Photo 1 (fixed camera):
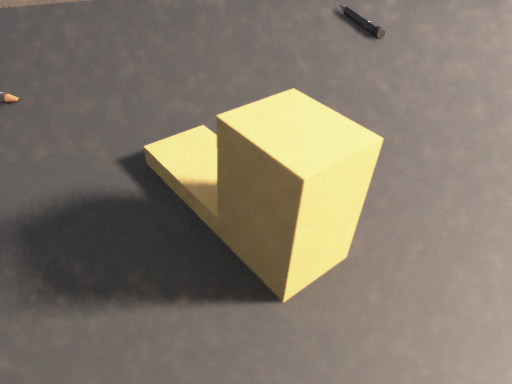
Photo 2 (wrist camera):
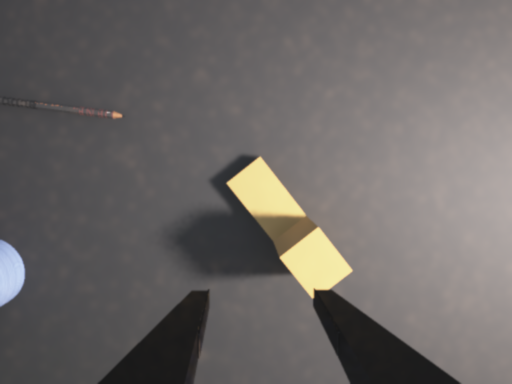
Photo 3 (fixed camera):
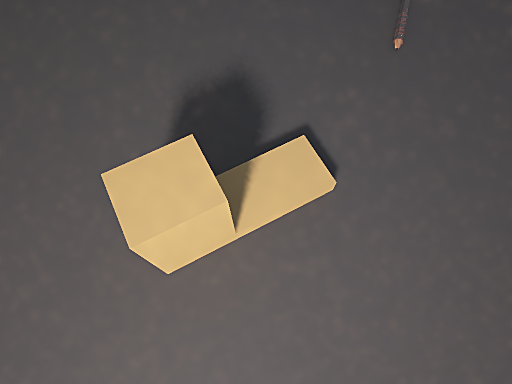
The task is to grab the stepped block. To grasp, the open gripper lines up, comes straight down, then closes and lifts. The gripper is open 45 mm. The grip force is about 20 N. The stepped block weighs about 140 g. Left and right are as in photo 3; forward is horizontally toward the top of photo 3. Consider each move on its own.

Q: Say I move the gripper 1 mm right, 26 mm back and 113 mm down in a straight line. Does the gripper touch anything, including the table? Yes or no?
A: No

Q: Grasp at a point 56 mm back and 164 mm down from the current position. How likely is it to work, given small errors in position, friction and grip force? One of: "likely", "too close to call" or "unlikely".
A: unlikely

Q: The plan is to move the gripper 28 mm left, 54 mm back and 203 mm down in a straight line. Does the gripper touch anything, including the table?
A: Yes

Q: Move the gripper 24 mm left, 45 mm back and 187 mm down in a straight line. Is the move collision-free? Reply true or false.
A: false

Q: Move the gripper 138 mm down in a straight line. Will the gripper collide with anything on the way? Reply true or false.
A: false
